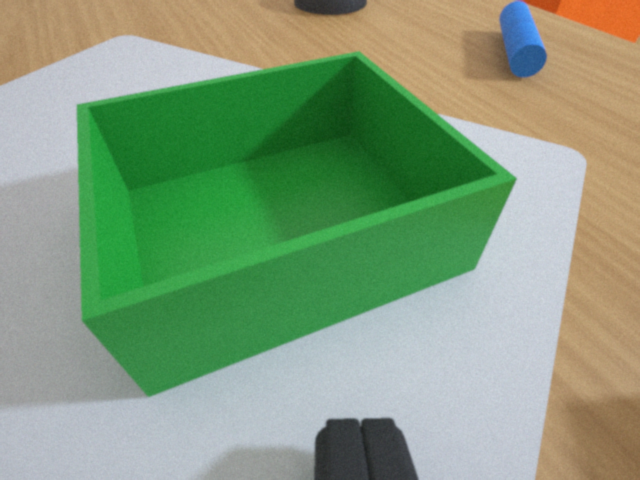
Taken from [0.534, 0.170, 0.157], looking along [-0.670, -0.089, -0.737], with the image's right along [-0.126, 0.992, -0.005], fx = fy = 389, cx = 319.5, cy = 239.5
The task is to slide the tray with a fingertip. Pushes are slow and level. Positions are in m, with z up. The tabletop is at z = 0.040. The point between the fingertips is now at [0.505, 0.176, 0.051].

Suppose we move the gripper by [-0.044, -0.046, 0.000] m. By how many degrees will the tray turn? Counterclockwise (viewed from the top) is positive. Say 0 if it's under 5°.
-16

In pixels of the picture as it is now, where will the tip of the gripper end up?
[231, 283]

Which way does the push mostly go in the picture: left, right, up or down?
up
